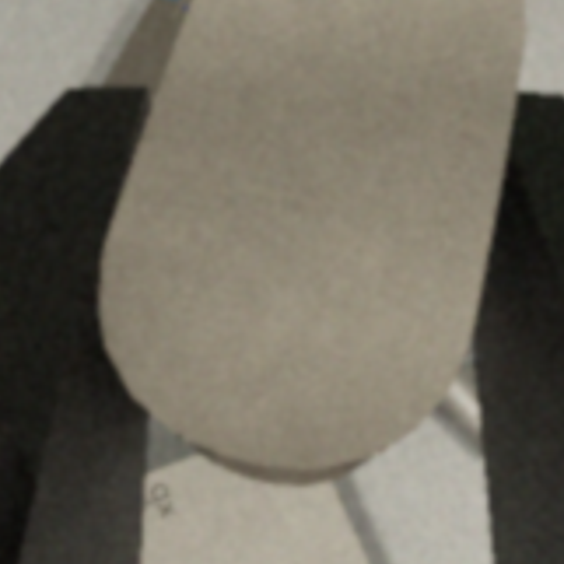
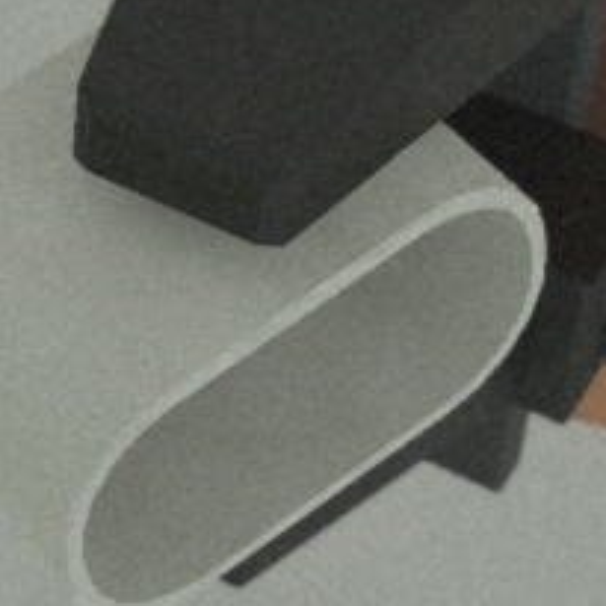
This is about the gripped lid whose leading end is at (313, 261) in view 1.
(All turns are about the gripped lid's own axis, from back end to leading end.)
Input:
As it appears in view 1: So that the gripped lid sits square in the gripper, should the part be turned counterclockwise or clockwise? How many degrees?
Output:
14 degrees counterclockwise
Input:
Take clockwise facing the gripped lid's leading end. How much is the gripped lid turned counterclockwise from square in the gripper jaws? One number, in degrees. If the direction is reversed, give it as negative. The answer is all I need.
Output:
14
